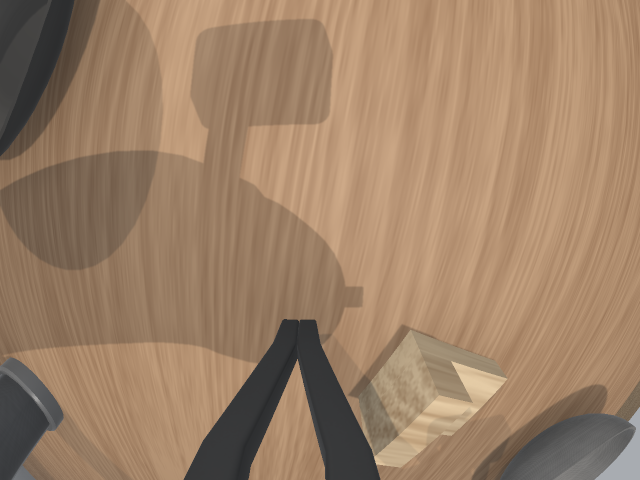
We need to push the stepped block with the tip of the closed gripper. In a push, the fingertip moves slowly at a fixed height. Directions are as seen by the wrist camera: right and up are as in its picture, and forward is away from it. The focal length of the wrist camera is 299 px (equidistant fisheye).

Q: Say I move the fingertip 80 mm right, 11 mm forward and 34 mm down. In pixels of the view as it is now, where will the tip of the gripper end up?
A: (446, 375)

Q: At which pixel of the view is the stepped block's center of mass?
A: (427, 397)

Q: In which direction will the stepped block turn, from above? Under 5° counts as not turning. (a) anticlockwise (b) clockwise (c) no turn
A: b

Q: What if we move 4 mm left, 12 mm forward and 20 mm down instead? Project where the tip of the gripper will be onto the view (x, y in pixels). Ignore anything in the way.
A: (293, 358)

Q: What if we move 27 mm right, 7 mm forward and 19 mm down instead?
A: (353, 360)
